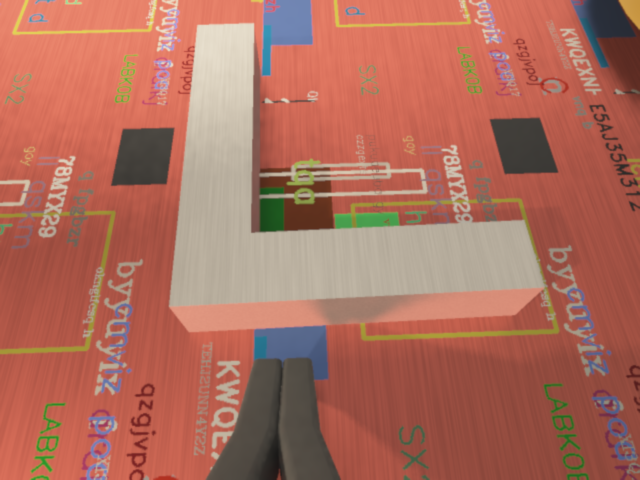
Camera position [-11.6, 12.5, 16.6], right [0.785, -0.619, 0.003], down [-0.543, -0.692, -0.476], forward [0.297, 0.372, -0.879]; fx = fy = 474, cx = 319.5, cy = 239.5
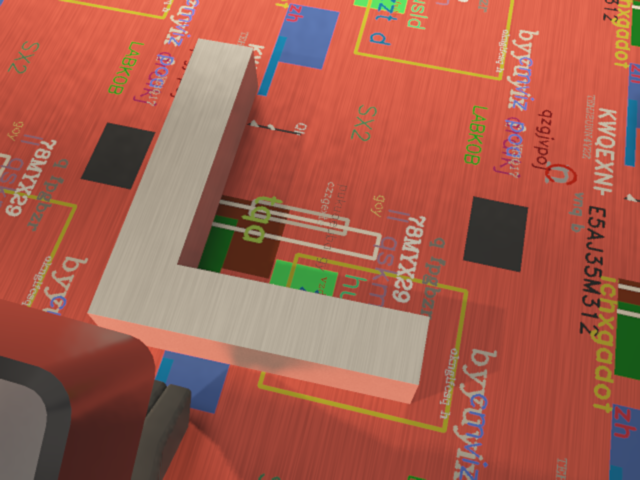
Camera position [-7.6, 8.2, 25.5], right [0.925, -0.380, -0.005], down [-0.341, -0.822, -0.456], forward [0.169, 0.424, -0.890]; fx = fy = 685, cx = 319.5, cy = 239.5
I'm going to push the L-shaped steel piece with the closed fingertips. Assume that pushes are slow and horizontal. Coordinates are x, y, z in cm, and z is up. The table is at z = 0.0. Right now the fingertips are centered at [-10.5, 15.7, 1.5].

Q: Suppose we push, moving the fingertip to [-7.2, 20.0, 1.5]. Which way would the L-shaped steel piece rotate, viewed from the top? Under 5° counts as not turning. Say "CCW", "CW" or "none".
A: none
